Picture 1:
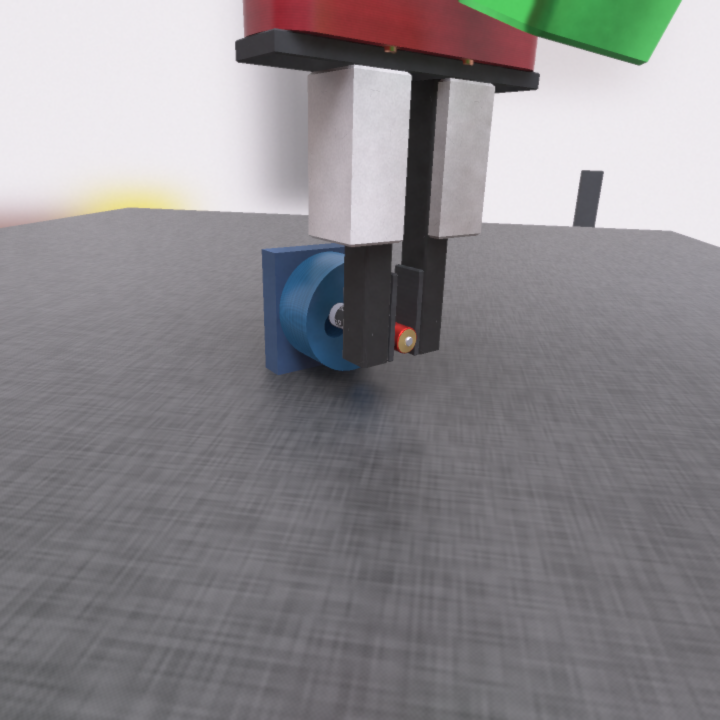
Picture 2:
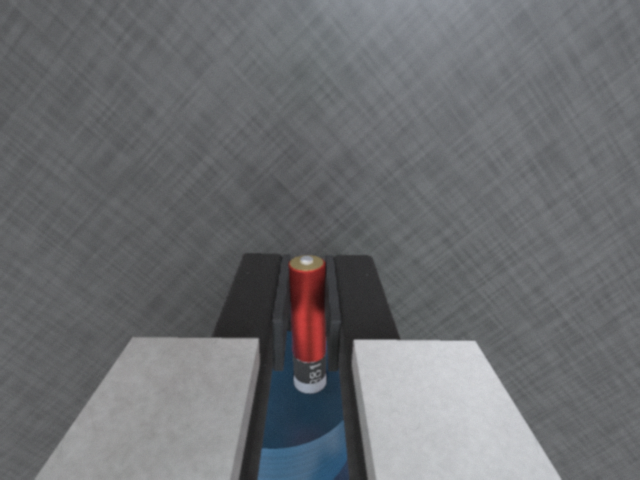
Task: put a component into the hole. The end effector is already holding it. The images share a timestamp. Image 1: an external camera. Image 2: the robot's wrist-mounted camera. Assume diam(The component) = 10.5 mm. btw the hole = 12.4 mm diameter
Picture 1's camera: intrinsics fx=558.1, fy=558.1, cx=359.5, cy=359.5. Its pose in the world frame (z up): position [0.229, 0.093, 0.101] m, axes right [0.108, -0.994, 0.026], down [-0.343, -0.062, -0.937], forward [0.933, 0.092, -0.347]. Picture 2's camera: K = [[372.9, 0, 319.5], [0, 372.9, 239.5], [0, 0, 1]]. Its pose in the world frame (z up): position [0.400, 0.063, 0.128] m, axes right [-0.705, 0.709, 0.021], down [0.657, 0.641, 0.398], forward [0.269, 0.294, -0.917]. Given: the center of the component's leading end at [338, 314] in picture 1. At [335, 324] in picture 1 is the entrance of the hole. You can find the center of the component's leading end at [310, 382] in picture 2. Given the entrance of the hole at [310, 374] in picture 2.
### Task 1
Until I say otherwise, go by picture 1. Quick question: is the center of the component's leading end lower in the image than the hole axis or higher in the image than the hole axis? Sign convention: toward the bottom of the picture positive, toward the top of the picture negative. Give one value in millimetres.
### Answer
-4.6
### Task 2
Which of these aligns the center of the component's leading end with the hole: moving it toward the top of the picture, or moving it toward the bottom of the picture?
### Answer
Down
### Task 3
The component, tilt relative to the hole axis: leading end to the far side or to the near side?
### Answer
Near side
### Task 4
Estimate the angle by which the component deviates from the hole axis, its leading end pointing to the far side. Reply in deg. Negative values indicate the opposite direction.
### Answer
-2
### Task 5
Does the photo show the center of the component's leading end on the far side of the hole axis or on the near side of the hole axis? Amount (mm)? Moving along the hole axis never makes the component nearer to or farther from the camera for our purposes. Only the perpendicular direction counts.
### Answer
Near side, 2.1 mm
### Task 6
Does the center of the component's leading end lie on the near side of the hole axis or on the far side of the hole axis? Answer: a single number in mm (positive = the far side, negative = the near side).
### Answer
-2.1
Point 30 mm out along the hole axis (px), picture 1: [377, 342]
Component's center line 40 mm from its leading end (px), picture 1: [400, 338]
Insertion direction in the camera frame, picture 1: [-0.60, -0.29, 0.74]
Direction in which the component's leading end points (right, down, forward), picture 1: [-0.63, -0.29, 0.72]
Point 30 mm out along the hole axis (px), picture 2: [312, 300]
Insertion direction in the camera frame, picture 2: [-0.03, 0.92, 0.40]
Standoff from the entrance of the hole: 1.6 mm
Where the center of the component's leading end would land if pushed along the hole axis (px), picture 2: [310, 385]
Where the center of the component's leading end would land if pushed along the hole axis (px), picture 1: [336, 313]
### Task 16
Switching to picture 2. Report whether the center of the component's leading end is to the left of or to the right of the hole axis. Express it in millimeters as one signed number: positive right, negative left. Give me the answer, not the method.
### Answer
-0.1
